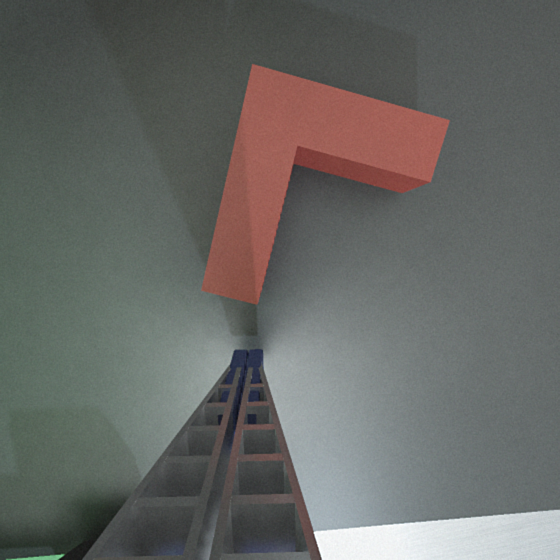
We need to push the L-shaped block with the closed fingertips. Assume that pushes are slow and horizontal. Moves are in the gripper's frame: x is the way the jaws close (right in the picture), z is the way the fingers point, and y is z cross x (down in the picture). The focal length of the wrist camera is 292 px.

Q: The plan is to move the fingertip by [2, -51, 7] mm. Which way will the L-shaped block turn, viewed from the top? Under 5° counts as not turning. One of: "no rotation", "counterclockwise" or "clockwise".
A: clockwise
